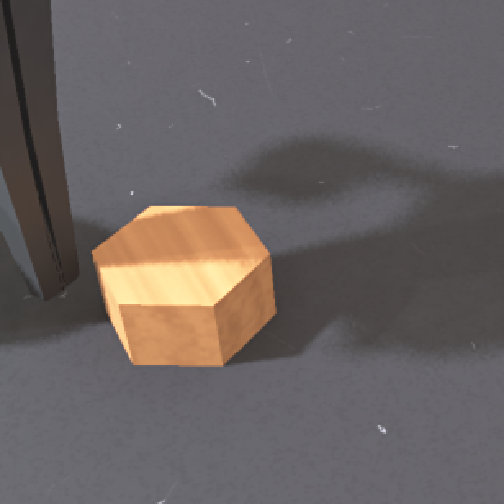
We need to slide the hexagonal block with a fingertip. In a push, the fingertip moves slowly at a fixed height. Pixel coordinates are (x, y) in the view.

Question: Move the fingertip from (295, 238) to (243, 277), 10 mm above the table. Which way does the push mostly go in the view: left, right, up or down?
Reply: left

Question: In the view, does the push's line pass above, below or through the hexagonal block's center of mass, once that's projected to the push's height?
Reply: Below it

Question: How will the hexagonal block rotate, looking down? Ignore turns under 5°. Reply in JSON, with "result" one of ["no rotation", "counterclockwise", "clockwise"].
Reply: {"result": "clockwise"}
